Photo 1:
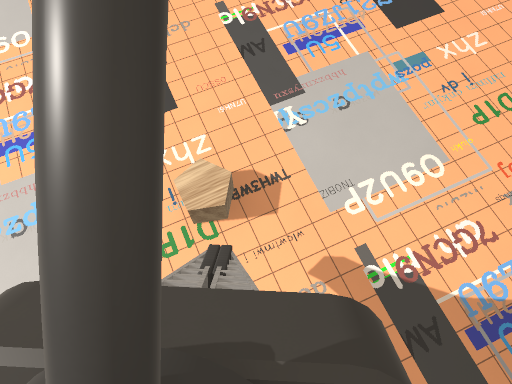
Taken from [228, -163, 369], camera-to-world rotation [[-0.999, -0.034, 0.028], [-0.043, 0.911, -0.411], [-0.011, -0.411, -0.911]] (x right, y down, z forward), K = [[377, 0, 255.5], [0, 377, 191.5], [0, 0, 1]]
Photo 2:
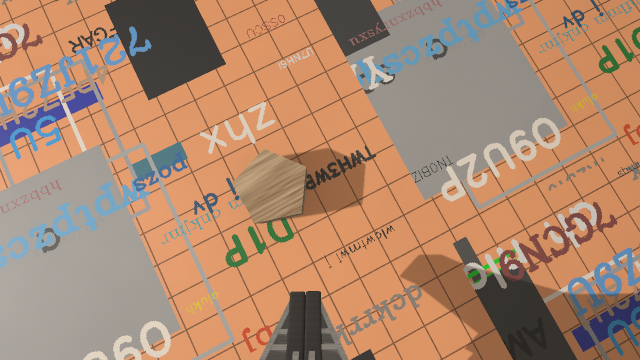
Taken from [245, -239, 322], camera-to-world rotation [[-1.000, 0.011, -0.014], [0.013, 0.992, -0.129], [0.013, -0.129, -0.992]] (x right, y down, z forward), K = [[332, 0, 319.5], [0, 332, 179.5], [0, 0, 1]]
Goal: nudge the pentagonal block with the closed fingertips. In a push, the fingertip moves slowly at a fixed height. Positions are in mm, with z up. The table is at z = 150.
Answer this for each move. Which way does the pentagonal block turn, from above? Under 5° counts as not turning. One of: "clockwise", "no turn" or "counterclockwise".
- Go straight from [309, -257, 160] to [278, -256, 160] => no turn
